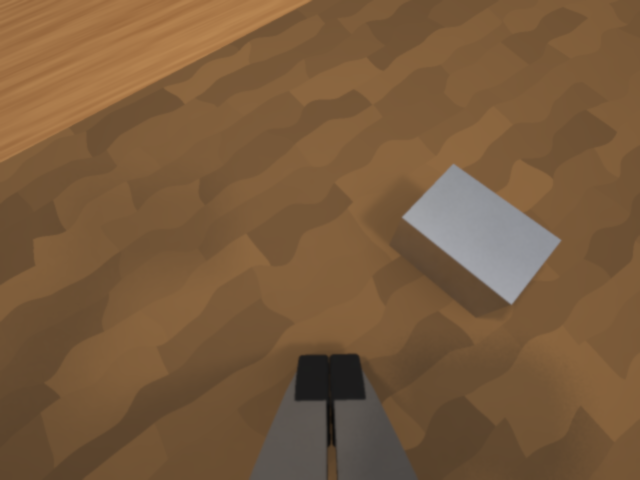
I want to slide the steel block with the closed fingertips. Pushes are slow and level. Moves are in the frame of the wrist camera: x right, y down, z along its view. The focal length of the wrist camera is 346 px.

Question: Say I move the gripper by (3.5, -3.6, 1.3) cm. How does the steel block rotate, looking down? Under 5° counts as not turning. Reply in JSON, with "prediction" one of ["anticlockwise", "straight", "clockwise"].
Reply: {"prediction": "clockwise"}

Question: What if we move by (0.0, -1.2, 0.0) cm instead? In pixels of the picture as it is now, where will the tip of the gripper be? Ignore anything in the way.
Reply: (329, 334)

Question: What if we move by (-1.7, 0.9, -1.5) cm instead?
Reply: (263, 430)

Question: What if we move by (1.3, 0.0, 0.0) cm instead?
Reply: (371, 373)
